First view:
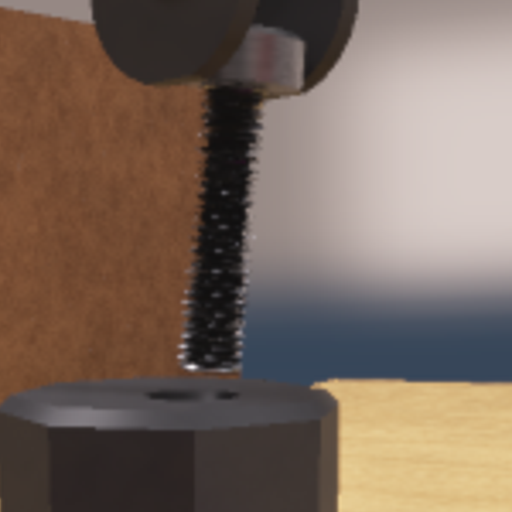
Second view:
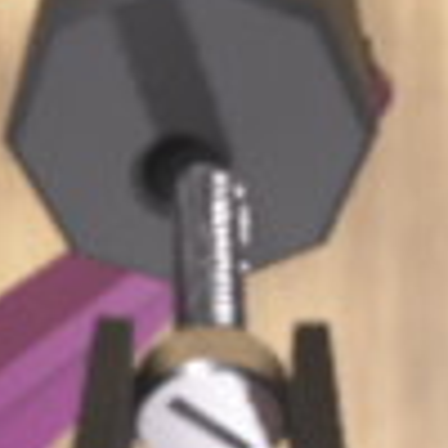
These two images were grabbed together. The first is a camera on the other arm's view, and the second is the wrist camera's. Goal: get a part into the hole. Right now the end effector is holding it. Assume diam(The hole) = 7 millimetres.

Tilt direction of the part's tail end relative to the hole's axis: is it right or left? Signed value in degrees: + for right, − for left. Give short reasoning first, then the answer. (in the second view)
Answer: Tip at (207, 192)
20 mm back along its center line: (210, 344)
If it were straight, that would be at (205, 322)
The difference has a component of 6.1 px right
At about 13.35 px/mm, that's 6.1 / 13.35 = 0.5 mm
Its tail end leans asin(0.5 / 20) = 1° that way, so its tip points left
So: +1
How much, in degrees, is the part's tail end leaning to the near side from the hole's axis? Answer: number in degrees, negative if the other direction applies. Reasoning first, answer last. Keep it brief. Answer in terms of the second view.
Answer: Tip at (207, 192)
20 mm back along its center line: (210, 344)
If it were straight, that would be at (205, 322)
The difference has a component of 22.0 px to the far side
At about 11.02 px/mm, that's 22.0 / 11.02 = 2.0 mm
Its tail end leans asin(2.0 / 20) = 6° that way, so its tip points to the near side
So: -6
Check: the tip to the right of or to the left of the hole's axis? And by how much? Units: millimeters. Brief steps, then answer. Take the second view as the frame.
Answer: Tip at (207, 192), hole at (181, 177)
Gap along the axis ≈ 2.2 mm
Pushed straight in, it lands at (207, 180)
Its miss has a component of 26.7 px right
Scale that way ≈ 11.66 px/mm
Offset = 26.7 / 11.66 = 2.3 mm
So: 2.3 mm right
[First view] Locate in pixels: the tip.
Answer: (209, 369)
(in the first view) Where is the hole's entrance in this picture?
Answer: (192, 395)
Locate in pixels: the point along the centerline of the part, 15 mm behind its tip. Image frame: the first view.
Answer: (224, 201)
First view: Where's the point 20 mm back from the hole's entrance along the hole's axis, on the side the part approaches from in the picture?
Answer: (191, 167)
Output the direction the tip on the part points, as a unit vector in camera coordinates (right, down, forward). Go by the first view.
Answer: [-0.08, 0.97, 0.22]
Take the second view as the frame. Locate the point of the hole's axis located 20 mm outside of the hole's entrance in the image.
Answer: (175, 304)
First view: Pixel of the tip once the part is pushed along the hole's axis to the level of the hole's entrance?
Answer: (209, 393)
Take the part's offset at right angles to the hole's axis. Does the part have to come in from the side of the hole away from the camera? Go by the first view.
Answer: Yes
